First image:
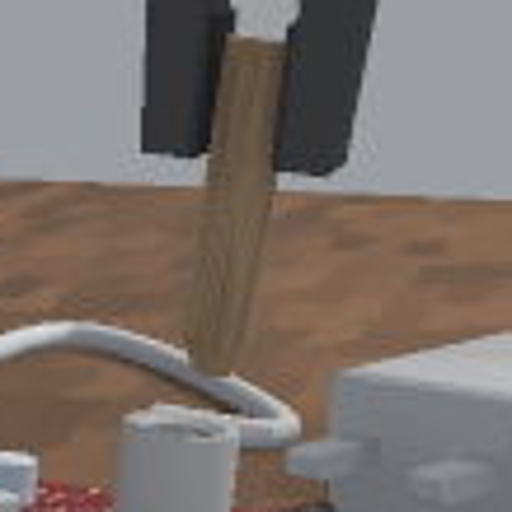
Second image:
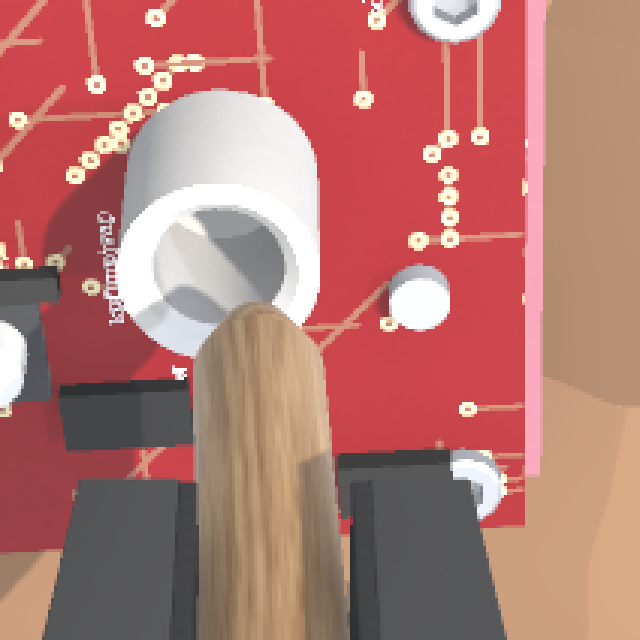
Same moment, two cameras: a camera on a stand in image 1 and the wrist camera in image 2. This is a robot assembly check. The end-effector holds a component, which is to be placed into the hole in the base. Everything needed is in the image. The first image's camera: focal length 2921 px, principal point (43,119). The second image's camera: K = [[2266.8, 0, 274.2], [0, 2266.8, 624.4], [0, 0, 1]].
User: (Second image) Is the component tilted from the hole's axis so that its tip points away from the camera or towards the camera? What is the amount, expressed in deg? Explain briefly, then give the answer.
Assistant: Tip at (256,330)
30 mm back along its center line: (271,592)
If it were straight, that would be at (252,593)
The difference has a component of 1.1 px towards the camera
At about 12.6 px/mm, that's 1.1 / 12.6 = 0.1 mm
Its back end leans asin(0.1 / 30) = 0° that way
=> 0 degrees

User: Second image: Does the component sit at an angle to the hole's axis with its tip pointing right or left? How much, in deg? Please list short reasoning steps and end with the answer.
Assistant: Tip at (256,330)
30 mm back along its center line: (271,592)
If it were straight, that would be at (252,593)
The difference has a component of 18.2 px right
At about 16.21 px/mm, that's 18.2 / 16.21 = 1.1 mm
Its back end leans asin(1.1 / 30) = 2° that way, so its tip points left
=> Left, 2 degrees

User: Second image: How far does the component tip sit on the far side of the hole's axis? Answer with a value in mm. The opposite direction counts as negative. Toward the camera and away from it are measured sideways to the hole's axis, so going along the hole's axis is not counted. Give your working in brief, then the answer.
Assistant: The second image: tip at (256,330), hole at (218,275)
The first image: tip at (210,373), hole at (182,425)
Let g be the gap along the axis, d the offset away from the second image's camera, and s the offset to the right in the second image
s ≈ 2.8 mm
In the second image it looks 3.8 mm out along the axis: 0.52 g + 0.86 d - 0.01 s = 3.8
In the first image it looks 7.1 mm out along the axis: 0.98 g - 0.21 d - 0.04 s = 7.1
Solving: g = 7.4 mm, d = 0.0 mm
=> 0.0
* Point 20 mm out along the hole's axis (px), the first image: (200,274)
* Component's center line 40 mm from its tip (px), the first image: (258,69)
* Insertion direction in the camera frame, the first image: [-0.11, 0.99, 0.11]
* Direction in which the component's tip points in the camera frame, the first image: [-0.15, 0.98, 0.12]
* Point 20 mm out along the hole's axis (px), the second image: (212,429)
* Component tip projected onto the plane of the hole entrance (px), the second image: (256,277)
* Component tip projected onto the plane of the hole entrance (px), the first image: (203,428)
